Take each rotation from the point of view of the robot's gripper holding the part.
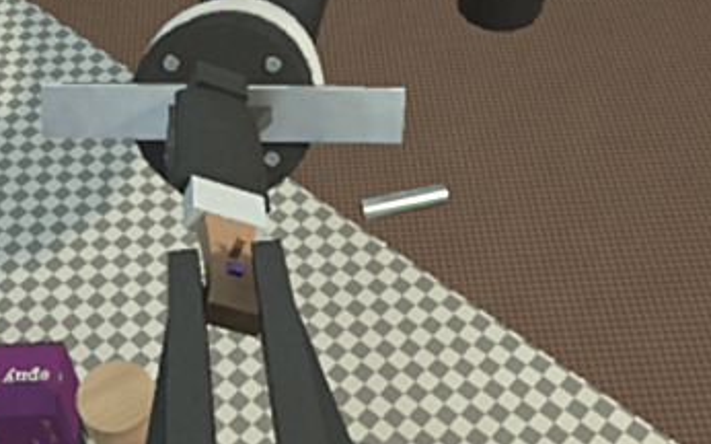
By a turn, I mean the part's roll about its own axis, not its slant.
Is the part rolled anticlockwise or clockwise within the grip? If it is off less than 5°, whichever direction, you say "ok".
clockwise
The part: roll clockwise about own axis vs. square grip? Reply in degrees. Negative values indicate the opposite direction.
+26
